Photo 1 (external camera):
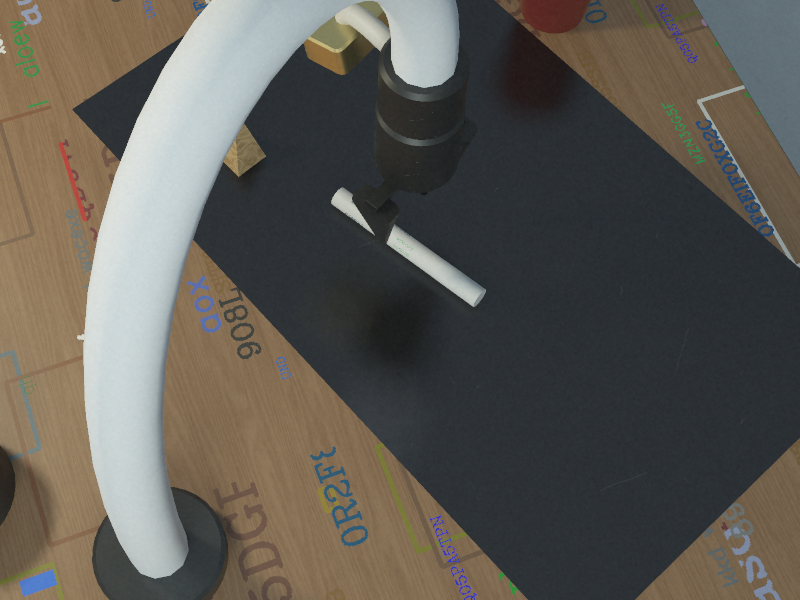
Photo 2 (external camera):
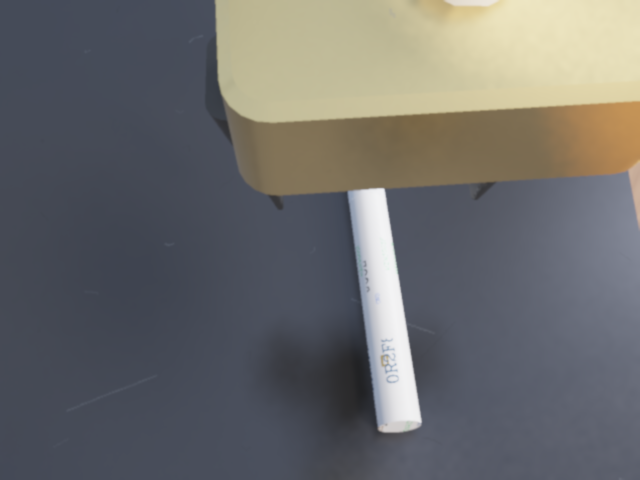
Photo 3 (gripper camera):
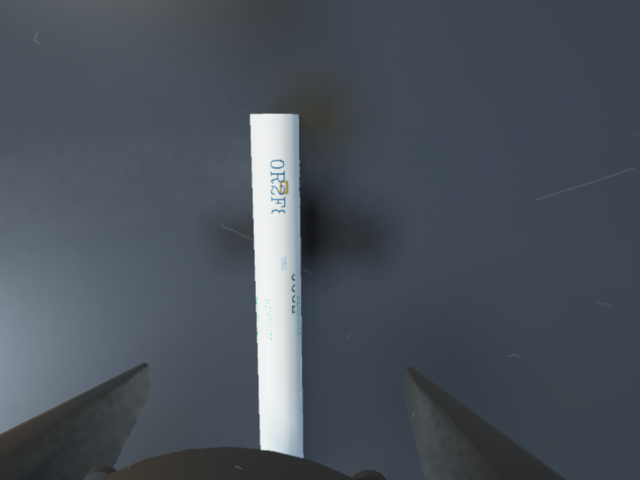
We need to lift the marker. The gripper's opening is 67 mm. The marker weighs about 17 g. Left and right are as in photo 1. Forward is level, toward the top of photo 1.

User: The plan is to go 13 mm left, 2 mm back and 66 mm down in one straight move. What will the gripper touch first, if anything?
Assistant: The table
